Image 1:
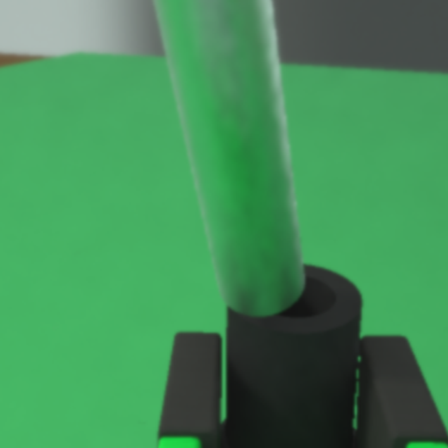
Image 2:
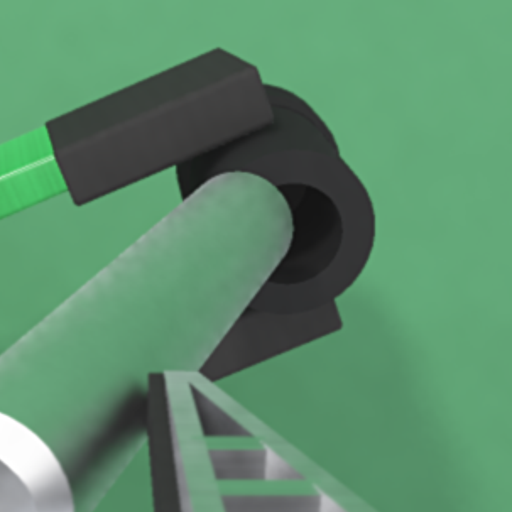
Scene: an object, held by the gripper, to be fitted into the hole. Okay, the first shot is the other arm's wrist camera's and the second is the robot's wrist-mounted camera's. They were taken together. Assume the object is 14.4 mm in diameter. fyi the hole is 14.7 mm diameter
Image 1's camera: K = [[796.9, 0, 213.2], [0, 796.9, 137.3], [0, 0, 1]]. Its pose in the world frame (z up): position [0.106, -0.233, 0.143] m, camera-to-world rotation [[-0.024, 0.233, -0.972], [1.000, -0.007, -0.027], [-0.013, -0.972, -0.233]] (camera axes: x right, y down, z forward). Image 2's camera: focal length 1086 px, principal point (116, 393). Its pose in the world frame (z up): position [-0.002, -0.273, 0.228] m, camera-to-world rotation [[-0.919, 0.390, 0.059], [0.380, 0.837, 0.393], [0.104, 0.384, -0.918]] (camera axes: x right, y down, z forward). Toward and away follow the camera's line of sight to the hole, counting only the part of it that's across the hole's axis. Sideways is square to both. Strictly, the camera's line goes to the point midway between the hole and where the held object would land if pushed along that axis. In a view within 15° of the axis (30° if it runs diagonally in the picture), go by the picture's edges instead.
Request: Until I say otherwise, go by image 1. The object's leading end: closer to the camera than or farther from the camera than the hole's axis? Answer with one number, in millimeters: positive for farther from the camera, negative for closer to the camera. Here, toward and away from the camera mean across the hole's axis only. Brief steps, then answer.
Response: Image 1: tip at (262, 288), hole at (293, 295)
Image 2: tip at (242, 221), hole at (290, 234)
Let g be the gap along the axis, d the offset away from image 1's camera, and s the offset to the right in image 1
s ≈ -5.4 mm
In image 1 it looks 0.7 mm out along the axis: 0.86 g + 0.51 d + 0.01 s = 0.7
In image 2 it looks -4.7 mm across the axis (right is positive): 0.98 d - 0.2 s = -4.7
Solving: g = 4.4 mm, d = -5.9 mm
Answer: -5.9

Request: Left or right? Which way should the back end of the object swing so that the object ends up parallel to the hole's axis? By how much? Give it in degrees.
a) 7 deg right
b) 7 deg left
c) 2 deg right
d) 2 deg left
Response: a

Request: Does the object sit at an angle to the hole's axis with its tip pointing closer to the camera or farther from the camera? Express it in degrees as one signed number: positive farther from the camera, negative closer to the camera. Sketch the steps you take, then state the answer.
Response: If it were straight, the object would be seen about 60° from end-on
It's seen about 40° from end-on
Its back end leans 60 - 40 = 20° closer to the camera, so its tip points farther from the camera
Answer: 20

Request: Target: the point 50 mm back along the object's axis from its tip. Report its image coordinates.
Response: (219, 36)

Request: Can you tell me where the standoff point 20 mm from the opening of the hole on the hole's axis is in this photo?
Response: (297, 190)

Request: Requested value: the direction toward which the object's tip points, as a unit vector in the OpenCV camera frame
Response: [0.15, 0.77, 0.62]

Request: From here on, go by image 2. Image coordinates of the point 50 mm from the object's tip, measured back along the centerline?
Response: (109, 362)

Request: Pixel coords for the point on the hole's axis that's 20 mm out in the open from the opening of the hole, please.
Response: (315, 284)

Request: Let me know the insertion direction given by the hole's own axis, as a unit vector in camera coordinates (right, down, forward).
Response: [-0.01, -0.43, 0.90]

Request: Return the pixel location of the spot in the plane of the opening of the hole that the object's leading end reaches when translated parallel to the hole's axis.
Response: (239, 212)

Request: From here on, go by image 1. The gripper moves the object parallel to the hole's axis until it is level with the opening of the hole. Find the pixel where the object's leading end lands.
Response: (262, 311)

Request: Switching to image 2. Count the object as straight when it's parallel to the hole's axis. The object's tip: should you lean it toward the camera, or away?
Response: toward
